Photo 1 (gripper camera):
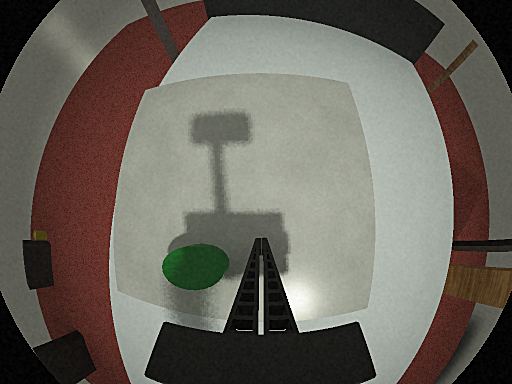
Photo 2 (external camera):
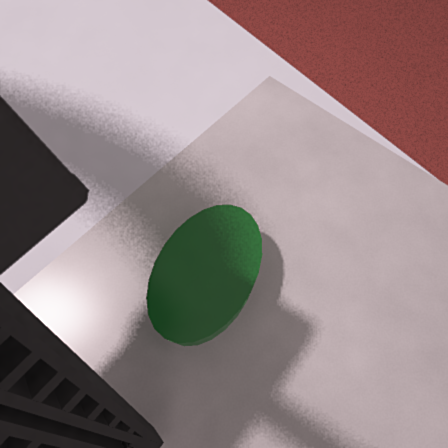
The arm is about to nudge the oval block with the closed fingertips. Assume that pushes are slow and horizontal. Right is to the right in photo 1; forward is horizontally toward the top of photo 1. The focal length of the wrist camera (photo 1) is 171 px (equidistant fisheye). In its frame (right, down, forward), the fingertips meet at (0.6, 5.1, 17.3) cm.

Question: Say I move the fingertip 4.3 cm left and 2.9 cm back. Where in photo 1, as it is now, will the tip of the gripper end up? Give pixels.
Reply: (221, 266)

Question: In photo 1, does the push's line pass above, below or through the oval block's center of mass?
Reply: Below it

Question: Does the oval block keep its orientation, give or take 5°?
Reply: No.

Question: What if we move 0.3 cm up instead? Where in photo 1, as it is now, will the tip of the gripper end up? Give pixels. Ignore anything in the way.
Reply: (261, 241)

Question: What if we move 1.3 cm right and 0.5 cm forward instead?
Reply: (273, 236)

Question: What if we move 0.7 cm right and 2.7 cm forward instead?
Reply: (268, 215)
